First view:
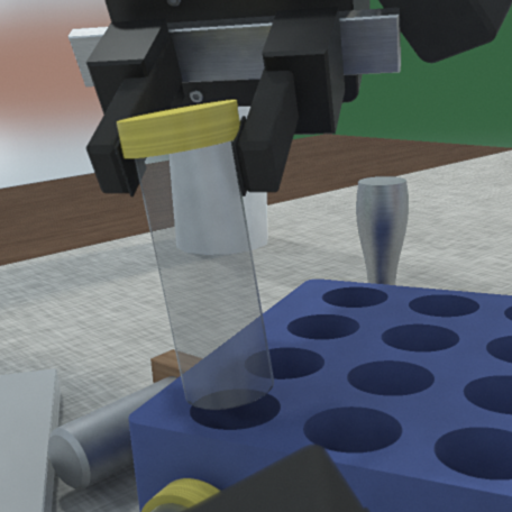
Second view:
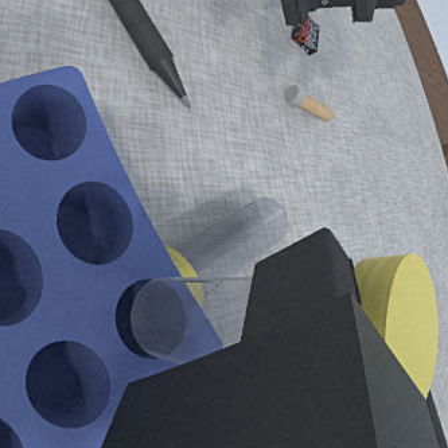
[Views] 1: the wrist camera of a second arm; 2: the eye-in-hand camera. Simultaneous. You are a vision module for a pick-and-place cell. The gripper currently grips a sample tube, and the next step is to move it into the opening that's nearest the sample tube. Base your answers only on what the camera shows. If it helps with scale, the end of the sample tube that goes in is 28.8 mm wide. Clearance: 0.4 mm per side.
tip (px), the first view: (230, 391)
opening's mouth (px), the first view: (235, 408)
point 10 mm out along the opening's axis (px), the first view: (233, 380)
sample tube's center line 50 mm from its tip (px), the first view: (201, 240)
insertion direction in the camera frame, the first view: [0.06, 0.93, 0.36]
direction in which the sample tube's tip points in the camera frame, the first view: [0.17, 0.93, 0.32]
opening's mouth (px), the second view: (152, 318)
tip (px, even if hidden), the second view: (164, 317)
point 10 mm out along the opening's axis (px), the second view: (165, 319)
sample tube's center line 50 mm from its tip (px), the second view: (274, 330)
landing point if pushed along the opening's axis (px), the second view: (156, 317)
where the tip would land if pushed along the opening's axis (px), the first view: (231, 410)
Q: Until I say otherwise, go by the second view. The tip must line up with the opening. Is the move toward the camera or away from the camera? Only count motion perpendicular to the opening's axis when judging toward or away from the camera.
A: toward
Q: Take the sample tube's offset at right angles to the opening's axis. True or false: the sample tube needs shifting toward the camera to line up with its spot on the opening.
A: True
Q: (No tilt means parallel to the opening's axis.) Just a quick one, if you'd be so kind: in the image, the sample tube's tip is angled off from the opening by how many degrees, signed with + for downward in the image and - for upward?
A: -5°
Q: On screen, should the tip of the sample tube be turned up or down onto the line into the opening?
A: down
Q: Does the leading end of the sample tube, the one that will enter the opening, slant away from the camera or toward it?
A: toward
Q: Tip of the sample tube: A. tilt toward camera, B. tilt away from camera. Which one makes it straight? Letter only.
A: B
